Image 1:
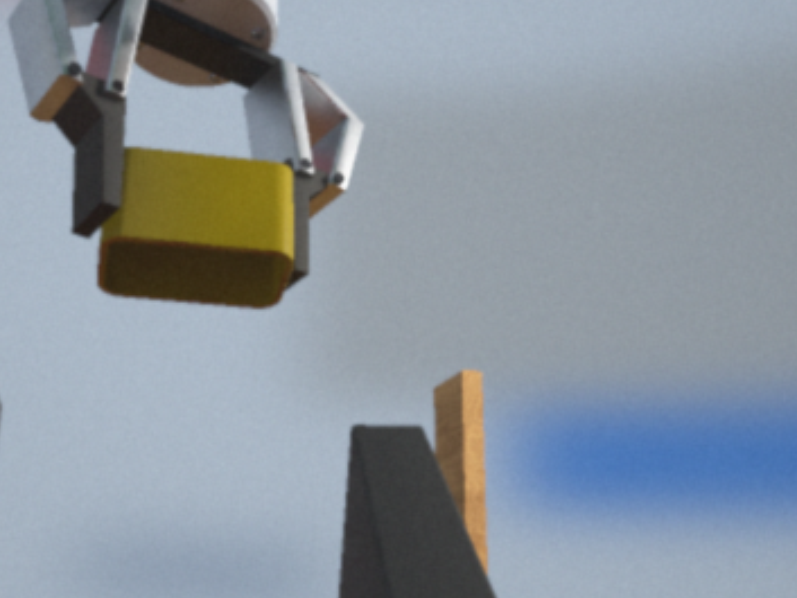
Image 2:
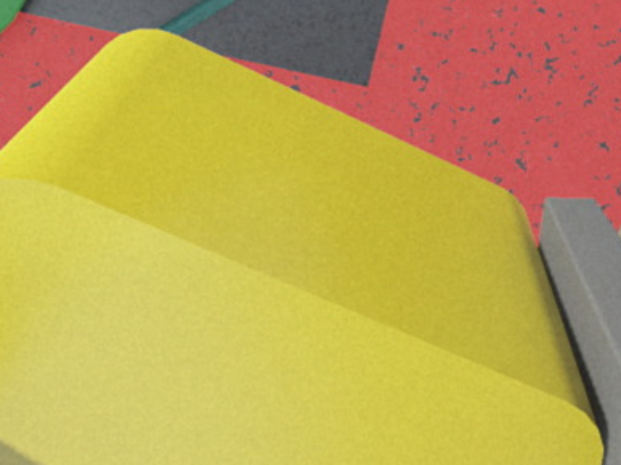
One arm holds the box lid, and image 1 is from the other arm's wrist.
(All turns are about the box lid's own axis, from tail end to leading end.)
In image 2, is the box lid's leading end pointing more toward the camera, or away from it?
Away
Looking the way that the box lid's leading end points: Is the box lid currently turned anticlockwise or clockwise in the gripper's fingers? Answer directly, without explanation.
Clockwise
